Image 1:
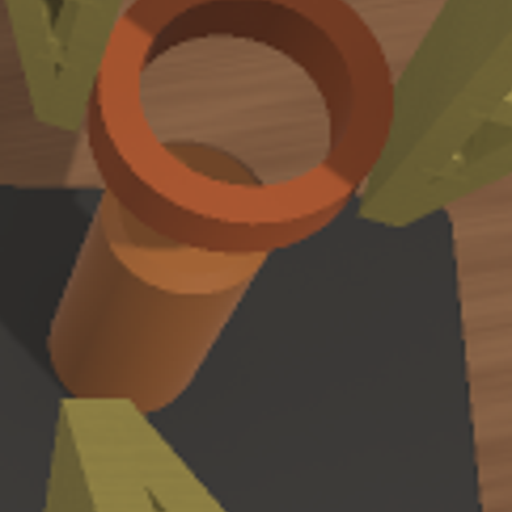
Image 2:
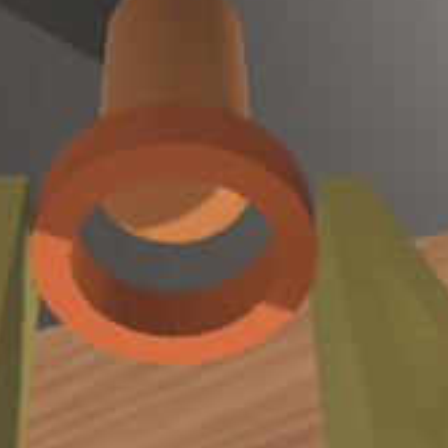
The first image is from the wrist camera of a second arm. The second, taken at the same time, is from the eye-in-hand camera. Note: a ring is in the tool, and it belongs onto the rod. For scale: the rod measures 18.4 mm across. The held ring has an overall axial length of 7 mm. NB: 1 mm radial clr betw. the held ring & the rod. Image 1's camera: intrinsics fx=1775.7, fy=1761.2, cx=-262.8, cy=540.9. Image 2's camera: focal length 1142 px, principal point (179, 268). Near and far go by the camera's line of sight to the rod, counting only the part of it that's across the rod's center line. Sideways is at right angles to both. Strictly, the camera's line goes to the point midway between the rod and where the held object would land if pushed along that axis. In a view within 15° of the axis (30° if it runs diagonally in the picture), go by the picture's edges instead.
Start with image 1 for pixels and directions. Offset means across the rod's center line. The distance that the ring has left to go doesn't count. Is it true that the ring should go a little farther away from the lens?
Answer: No
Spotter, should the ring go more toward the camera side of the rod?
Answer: Yes
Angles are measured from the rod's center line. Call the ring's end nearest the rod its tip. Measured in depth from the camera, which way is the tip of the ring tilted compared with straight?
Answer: Away from the camera
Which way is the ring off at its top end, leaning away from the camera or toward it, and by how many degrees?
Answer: Toward the camera, 2.6°
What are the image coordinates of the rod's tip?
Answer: (191, 209)
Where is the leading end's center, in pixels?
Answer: (227, 126)
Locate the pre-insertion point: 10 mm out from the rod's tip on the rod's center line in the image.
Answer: (215, 161)
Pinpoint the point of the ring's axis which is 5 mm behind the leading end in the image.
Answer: (240, 101)
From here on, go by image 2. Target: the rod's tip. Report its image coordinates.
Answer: (174, 185)
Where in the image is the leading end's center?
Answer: (174, 217)
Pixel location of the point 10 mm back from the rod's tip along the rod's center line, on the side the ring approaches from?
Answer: (174, 238)
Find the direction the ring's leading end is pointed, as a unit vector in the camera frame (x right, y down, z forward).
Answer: [0.00, -0.65, 0.76]
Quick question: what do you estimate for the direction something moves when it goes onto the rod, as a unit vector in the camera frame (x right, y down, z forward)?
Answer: [0.00, -0.62, 0.79]
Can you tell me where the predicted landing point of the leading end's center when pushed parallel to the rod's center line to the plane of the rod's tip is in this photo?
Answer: (174, 159)
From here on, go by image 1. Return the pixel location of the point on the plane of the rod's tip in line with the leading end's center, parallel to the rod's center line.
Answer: (200, 181)
